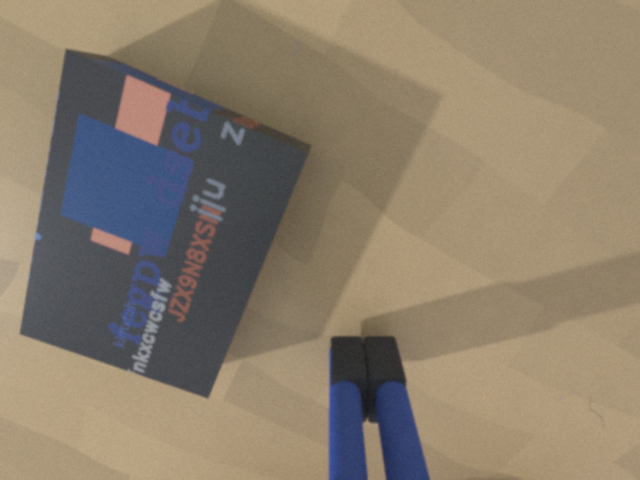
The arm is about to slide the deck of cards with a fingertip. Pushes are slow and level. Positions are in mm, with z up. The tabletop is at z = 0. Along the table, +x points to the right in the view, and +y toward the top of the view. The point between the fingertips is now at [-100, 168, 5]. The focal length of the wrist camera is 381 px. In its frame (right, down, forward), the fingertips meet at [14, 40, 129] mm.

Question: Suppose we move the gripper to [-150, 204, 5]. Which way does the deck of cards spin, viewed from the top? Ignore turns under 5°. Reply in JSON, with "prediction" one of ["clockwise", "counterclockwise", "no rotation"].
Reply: {"prediction": "no rotation"}

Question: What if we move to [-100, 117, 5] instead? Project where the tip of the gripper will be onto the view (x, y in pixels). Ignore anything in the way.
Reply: [357, 464]

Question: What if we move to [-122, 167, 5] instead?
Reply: [299, 357]

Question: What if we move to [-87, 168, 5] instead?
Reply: [400, 357]

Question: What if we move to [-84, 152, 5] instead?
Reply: [406, 396]
